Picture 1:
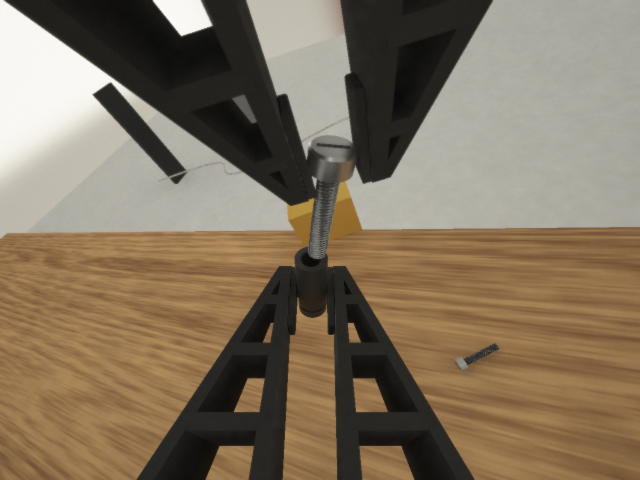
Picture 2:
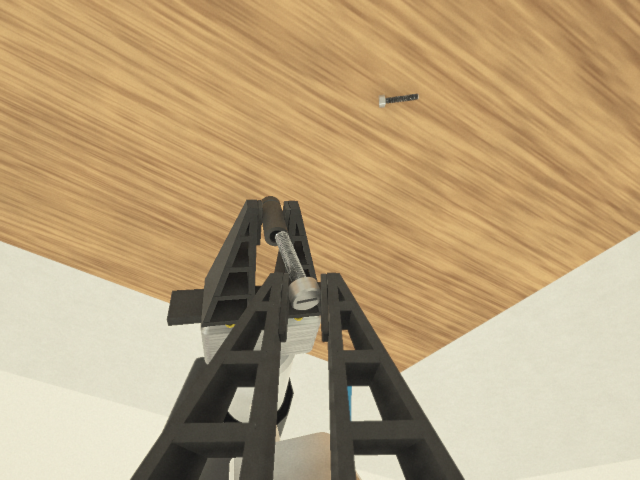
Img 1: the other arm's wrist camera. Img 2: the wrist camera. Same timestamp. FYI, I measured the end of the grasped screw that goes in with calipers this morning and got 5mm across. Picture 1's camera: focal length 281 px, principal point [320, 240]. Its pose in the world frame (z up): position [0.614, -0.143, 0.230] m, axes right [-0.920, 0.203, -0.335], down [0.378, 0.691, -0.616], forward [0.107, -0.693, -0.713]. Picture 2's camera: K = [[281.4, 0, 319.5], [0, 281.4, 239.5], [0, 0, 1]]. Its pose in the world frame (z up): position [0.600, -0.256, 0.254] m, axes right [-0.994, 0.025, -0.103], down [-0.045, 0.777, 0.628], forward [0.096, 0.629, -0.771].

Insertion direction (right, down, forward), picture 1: [0.00, 0.71, 0.71]
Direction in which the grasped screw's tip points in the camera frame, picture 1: [-0.11, 0.68, 0.72]
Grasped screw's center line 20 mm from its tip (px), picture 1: [326, 191]
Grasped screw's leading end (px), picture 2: [281, 236]
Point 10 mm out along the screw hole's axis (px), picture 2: [280, 254]
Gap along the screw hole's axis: 1.2 mm
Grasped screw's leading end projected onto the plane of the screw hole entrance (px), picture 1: [316, 255]
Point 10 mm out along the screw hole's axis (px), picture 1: [310, 230]
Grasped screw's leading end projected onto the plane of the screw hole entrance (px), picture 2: [281, 234]
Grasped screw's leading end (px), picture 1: [316, 252]
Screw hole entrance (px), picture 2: [276, 236]
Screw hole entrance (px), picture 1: [311, 258]
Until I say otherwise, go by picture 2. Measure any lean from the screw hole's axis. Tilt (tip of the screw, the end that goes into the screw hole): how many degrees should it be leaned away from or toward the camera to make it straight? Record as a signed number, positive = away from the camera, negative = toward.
3°
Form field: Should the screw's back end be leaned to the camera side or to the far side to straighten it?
The back end should be leaned 3° to the camera side.
